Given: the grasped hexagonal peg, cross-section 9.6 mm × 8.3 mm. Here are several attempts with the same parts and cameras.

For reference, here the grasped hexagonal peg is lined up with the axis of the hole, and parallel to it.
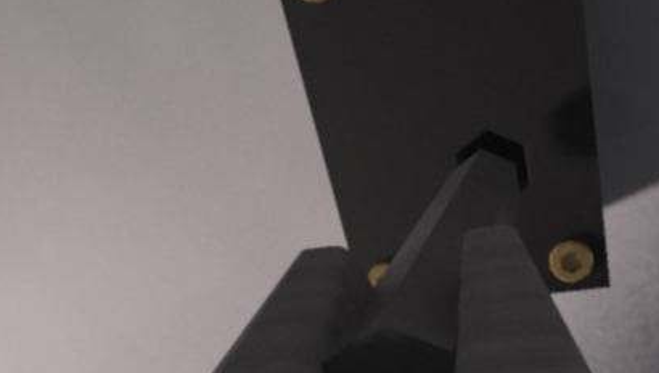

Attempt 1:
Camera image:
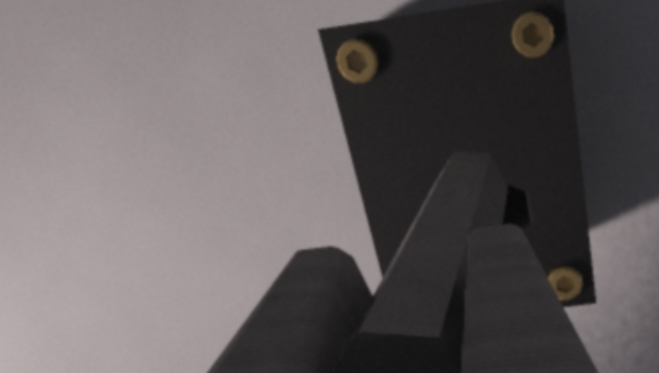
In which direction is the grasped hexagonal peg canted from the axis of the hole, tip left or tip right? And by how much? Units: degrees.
1.0° left

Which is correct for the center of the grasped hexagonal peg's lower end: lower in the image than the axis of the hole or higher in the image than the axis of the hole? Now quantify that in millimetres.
12.3 mm higher

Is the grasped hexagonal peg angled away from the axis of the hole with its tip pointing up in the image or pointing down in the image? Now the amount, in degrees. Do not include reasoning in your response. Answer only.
0.2° down

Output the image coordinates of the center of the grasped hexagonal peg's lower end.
(471, 183)

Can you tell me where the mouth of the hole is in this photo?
(501, 210)

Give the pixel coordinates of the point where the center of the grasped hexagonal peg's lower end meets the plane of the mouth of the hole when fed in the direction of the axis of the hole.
(489, 140)

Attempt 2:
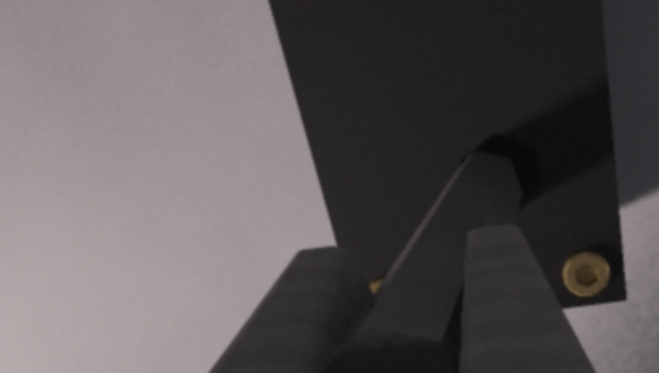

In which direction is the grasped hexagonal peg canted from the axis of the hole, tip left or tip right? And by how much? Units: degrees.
3.1° right

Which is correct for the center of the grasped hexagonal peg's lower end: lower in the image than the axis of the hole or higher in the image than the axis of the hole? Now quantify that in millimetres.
0.9 mm lower

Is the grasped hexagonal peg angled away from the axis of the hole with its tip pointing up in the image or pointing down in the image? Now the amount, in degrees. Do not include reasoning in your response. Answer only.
0.4° up

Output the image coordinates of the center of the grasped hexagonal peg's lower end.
(486, 185)

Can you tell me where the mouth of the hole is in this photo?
(502, 176)

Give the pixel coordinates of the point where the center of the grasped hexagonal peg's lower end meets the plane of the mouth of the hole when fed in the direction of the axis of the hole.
(487, 183)
